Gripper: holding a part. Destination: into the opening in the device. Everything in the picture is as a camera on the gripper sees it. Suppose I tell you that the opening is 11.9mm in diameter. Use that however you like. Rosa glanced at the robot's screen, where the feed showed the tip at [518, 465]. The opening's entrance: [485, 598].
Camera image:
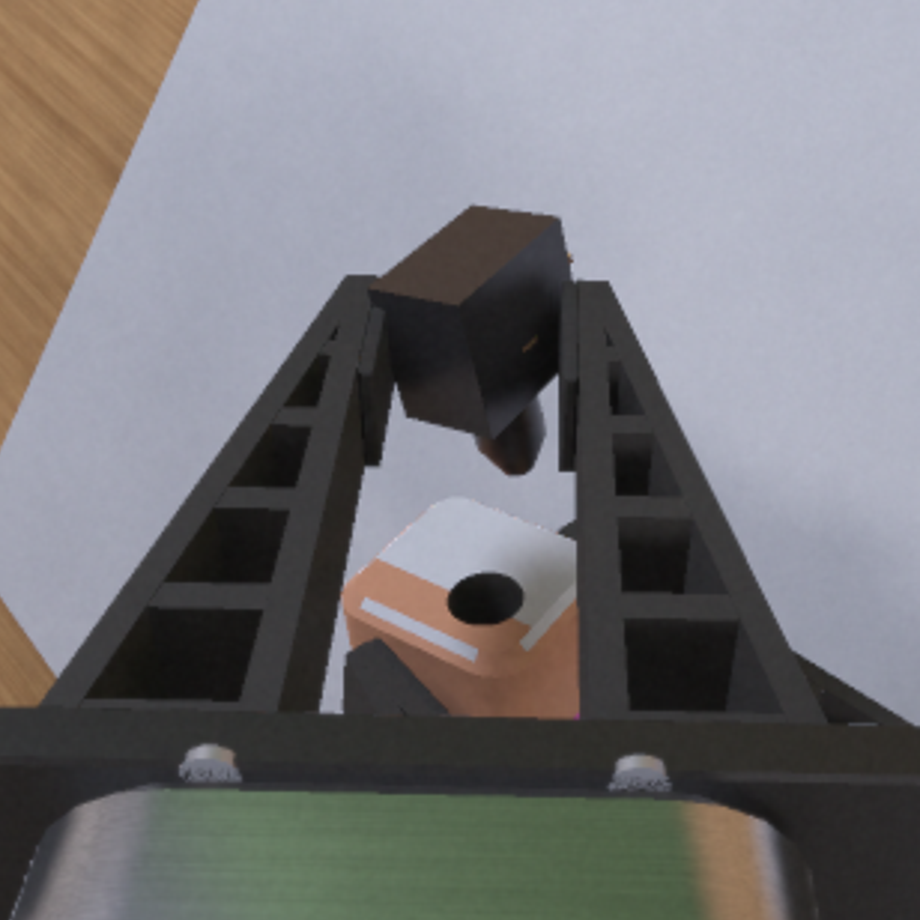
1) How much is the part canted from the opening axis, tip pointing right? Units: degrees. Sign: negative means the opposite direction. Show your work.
Tip at [518, 465]
30 mm back along its center line: [474, 288]
If it were straight, that would be at [503, 286]
The difference has a component of 29.4 px left
At about 7.57 px/mm, that's 29.4 / 7.57 = 3.9 mm
Its rear end leans asin(3.9 / 30) = 7° that way, so its tip points right
=> +7

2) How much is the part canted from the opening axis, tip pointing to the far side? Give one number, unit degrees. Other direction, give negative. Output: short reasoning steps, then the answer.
Tip at [518, 465]
30 mm back along its center line: [474, 288]
If it were straight, that would be at [503, 286]
The difference has a component of 2.2 px to the far side
At about 3.77 px/mm, that's 2.2 / 3.77 = 0.6 mm
Its rear end leans asin(0.6 / 30) = 1° that way, so its tip points to the near side
=> -1

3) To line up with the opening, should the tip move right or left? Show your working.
Tip at [518, 465], opening at [485, 598]
Gap along the axis ≈ 21.0 mm
Pushed straight in, it lands at [527, 572]
Its miss has a component of 44.0 px right
Scale that way ≈ 6.5 px/mm
Offset = 44.0 / 6.5 = 6.8 mm
=> left

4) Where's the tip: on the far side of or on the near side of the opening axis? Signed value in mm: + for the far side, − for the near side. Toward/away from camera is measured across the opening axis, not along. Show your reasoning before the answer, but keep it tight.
Tip at [518, 465], opening at [485, 598]
Gap along the axis ≈ 21.0 mm
Pushed straight in, it lands at [527, 572]
Its miss has a component of 21.9 px to the far side
Scale that way ≈ 4.45 px/mm
Offset = 21.9 / 4.45 = 4.9 mm
=> +4.9

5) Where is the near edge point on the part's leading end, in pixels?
[519, 475]

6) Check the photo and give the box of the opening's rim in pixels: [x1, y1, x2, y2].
[446, 572, 524, 626]

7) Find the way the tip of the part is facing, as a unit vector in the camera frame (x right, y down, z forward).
[0.18, 0.80, 0.58]

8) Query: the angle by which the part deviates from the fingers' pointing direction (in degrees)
91
